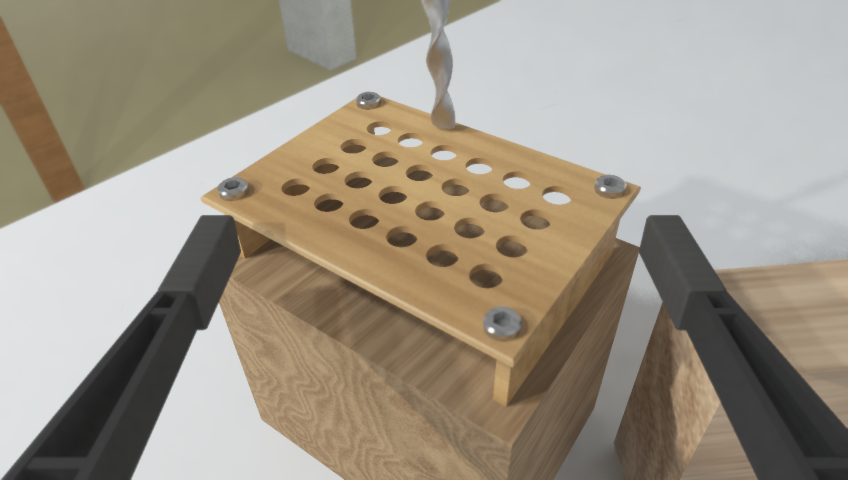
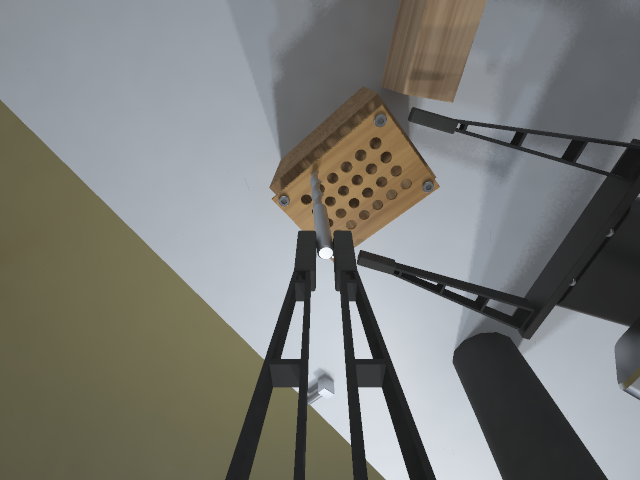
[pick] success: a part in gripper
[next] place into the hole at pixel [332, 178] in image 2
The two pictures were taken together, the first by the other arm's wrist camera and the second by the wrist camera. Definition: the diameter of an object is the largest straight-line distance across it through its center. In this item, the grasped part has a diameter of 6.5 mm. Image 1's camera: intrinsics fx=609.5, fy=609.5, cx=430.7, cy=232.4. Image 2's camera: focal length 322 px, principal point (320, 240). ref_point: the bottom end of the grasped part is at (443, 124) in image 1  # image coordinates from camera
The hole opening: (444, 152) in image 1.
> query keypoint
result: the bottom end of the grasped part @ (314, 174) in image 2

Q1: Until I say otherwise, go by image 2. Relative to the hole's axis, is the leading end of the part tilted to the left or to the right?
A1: Left
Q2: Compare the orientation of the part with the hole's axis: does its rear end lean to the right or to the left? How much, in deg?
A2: Right, 4°
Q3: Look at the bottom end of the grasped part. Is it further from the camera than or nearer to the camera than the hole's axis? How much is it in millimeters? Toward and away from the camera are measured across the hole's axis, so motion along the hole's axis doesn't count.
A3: Nearer, 3.1 mm
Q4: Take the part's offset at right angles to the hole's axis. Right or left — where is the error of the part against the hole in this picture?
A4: Left
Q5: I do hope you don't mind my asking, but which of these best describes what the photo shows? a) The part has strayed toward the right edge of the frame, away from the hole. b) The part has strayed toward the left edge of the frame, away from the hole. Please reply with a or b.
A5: b
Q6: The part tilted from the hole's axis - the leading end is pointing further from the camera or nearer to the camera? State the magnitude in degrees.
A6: Nearer, 4°
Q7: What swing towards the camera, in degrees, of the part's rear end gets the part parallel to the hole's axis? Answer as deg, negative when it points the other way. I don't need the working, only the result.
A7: 4
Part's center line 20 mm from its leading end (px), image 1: (439, 55)
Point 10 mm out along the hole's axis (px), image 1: (444, 117)
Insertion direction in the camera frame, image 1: [0.02, 0.75, 0.66]
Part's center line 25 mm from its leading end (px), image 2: (317, 192)
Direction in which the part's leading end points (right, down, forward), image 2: [-0.06, -0.54, 0.84]
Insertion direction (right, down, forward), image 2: [0.00, -0.48, 0.88]
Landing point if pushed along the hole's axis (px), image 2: (315, 173)
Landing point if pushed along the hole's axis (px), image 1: (443, 129)
